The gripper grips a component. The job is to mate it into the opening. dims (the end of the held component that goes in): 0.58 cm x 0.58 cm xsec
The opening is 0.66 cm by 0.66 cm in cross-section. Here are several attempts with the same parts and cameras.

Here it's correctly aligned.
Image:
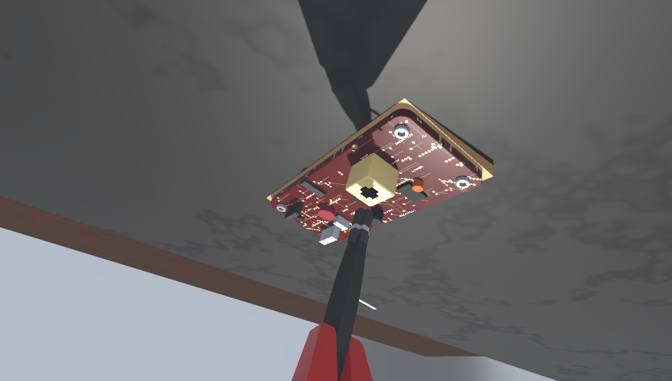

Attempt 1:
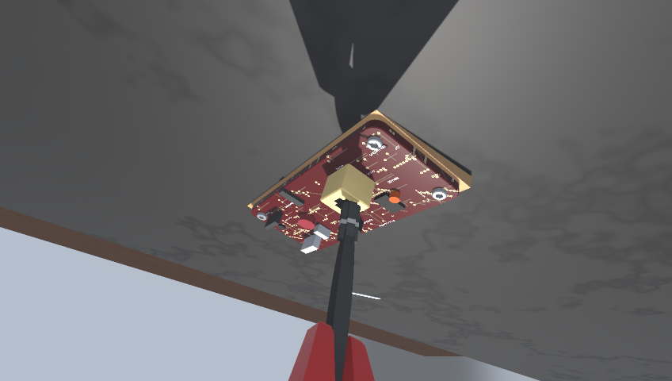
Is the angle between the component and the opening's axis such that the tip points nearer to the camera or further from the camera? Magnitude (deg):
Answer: nearer, 4°
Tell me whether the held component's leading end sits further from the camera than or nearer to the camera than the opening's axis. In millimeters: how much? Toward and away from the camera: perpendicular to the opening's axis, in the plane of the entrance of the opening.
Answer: nearer, 4 mm
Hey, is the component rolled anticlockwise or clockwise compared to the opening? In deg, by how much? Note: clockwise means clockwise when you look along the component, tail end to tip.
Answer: anticlockwise, 22°
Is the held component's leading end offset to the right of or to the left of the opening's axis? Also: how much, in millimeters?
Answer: right, 2 mm
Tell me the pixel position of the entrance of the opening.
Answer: (344, 204)
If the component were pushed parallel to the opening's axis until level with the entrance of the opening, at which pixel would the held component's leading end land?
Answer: (352, 200)

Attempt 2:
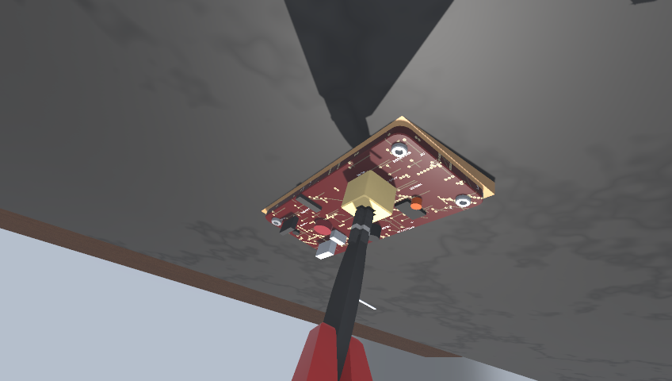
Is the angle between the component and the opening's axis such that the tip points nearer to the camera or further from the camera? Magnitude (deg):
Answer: 0°
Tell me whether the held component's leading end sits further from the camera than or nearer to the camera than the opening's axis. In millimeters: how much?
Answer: 0 mm
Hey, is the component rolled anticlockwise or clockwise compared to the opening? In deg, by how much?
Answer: 0°
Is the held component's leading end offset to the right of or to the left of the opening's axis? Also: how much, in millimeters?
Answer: 0 mm
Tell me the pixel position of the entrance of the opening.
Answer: (365, 211)
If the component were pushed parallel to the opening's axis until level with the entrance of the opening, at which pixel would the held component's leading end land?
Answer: (365, 211)

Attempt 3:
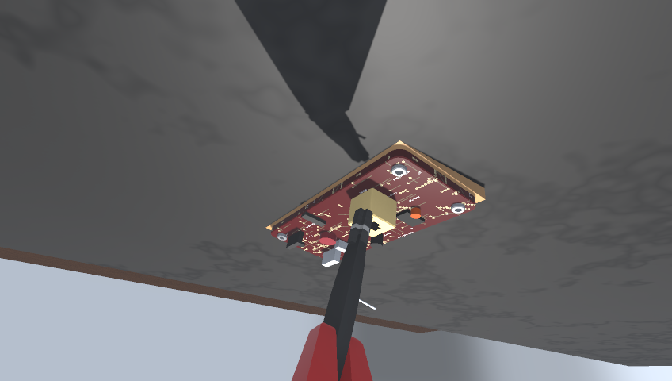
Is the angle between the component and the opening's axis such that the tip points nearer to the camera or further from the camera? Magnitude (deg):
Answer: further, 2°
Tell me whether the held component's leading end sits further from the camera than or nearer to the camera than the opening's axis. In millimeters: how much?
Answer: nearer, 12 mm
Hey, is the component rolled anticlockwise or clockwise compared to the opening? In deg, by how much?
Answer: 0°
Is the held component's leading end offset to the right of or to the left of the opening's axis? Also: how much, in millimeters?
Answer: left, 3 mm
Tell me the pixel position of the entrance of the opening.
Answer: (371, 226)
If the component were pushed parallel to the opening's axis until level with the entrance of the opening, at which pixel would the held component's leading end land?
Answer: (365, 208)
